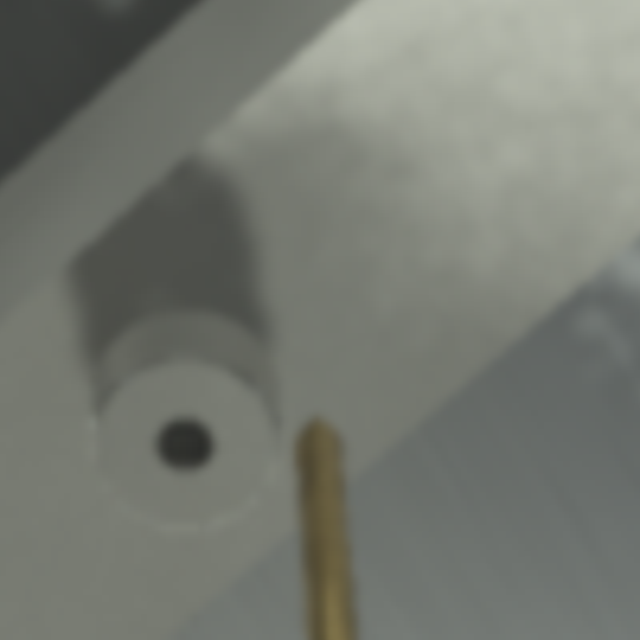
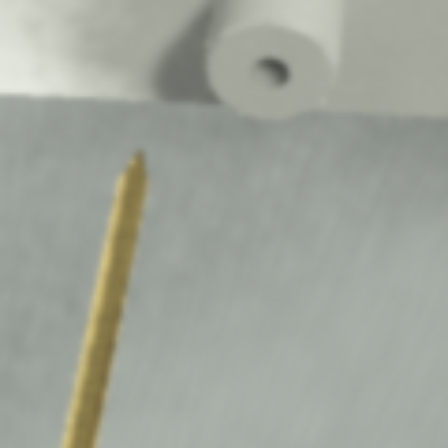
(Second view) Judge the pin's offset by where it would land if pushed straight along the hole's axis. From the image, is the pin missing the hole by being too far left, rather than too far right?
Yes
